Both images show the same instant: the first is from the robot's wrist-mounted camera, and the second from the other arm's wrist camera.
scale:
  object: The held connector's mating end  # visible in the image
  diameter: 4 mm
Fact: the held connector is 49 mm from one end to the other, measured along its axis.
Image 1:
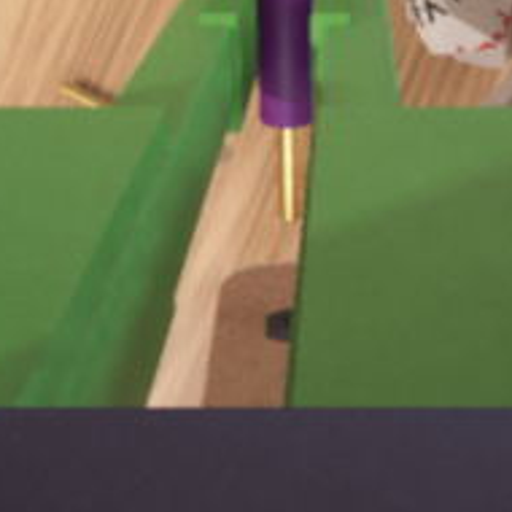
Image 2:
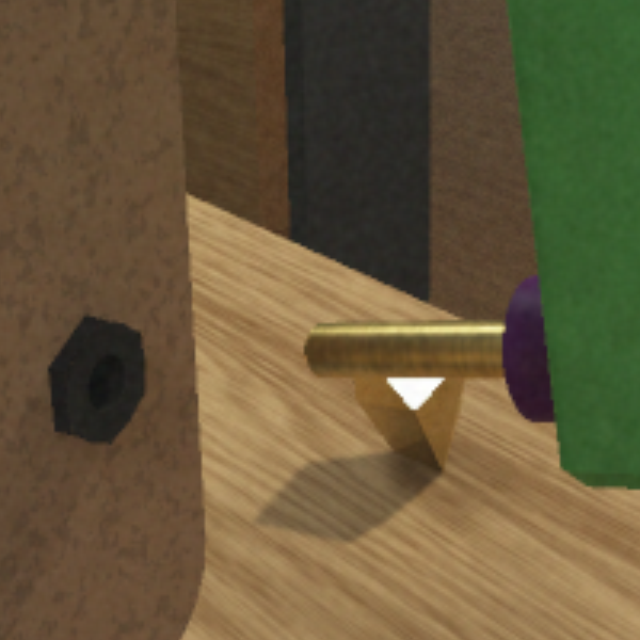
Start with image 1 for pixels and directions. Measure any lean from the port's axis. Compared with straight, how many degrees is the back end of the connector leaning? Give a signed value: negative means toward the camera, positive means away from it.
-12°
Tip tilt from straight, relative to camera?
12° away from the camera.
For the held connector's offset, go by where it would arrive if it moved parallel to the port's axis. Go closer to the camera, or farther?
Farther.
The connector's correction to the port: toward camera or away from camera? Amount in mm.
Away from camera, 6.7 mm.
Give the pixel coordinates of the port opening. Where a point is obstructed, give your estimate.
(293, 320)
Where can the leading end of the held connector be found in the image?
(290, 218)
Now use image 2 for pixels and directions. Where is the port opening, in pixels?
(106, 382)
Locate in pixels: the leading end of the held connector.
(315, 350)
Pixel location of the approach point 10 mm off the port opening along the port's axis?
(208, 407)
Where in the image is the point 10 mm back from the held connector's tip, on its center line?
(434, 349)
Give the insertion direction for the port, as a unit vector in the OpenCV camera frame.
[-0.86, -0.19, 0.48]
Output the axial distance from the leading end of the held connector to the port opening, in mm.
19.8
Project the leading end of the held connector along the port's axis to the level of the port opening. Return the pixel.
(101, 303)
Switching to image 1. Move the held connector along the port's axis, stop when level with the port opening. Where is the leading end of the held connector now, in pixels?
(293, 337)
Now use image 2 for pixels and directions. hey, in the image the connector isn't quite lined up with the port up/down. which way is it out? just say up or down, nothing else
up
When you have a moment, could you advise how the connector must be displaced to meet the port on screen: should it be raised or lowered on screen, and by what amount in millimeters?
Lowered, 6.0 mm
